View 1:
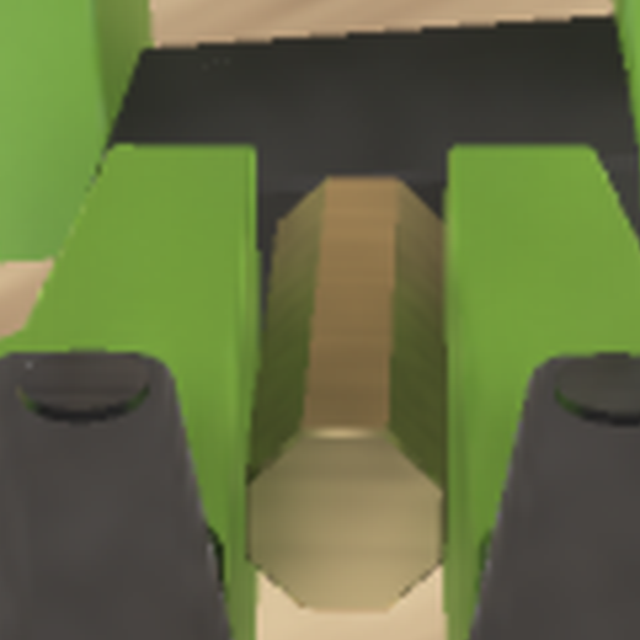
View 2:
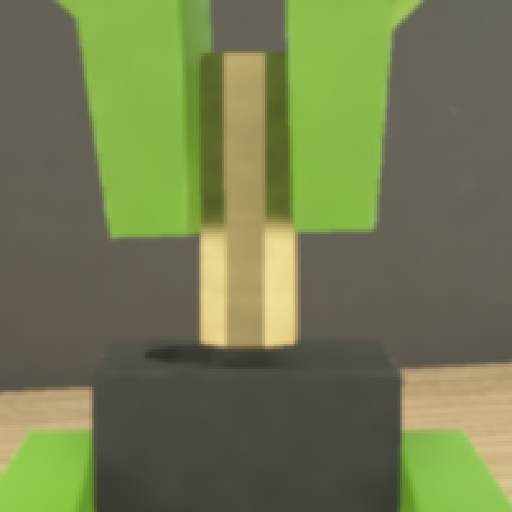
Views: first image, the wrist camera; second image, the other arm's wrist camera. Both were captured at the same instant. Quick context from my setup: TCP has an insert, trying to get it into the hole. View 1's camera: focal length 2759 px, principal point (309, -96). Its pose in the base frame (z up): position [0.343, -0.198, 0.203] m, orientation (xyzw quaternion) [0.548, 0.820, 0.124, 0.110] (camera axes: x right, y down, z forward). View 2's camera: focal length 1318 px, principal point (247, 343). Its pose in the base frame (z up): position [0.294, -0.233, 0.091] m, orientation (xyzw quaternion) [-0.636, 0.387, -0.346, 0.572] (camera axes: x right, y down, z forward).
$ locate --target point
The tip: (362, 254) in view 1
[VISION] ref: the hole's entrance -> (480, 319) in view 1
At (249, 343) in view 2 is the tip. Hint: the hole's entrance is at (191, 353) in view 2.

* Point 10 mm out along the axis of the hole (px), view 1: (481, 404)
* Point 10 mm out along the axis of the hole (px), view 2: (190, 249)
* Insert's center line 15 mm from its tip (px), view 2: (249, 178)
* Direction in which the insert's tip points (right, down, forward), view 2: [0.00, 0.99, 0.13]
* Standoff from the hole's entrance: 1.9 mm
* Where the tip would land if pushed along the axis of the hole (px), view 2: (249, 363)
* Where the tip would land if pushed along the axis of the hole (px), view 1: (363, 240)
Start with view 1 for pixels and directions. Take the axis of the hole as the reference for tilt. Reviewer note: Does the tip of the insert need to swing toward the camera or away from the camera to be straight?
The tip needs to swing 3° away from the camera.
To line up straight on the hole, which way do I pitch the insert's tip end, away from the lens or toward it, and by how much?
Away from the lens, 3°
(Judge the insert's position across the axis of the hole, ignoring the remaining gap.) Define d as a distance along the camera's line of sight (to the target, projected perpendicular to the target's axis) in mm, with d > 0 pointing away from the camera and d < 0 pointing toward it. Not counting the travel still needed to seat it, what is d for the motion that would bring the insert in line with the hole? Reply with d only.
4.0
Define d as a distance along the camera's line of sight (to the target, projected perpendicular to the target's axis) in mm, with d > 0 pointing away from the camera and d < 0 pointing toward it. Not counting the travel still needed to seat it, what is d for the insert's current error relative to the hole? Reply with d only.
-4.0
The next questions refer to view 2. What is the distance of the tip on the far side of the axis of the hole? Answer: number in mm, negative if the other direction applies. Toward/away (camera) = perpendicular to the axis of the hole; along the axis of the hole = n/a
-4.9
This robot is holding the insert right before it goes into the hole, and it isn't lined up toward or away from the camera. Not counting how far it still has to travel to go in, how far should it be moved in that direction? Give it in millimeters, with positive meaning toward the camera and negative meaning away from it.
-4.9 mm
